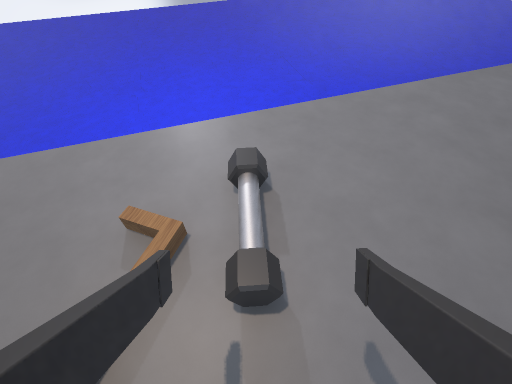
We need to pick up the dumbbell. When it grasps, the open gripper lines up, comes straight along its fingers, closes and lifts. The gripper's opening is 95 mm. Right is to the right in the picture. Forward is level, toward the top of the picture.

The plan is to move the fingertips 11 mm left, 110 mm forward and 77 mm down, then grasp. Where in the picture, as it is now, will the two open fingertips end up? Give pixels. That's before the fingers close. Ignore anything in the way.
[204, 202] and [296, 201]

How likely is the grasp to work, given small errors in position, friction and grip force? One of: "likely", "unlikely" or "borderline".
likely

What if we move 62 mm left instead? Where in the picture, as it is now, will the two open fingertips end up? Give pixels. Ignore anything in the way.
[53, 272] and [233, 271]

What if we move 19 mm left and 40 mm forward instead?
[155, 210] and [307, 208]
